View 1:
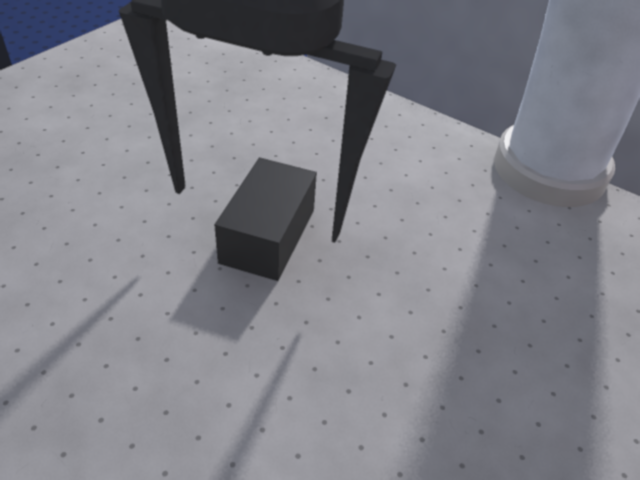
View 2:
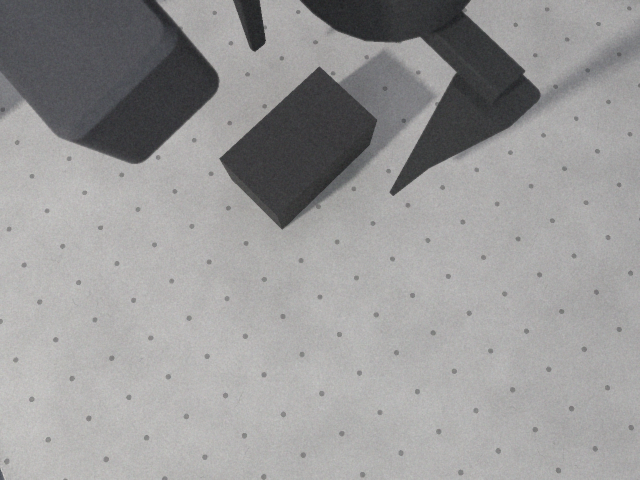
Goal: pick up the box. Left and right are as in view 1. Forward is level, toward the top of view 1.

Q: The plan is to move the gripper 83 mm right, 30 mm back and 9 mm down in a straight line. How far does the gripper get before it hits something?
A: About 33 mm
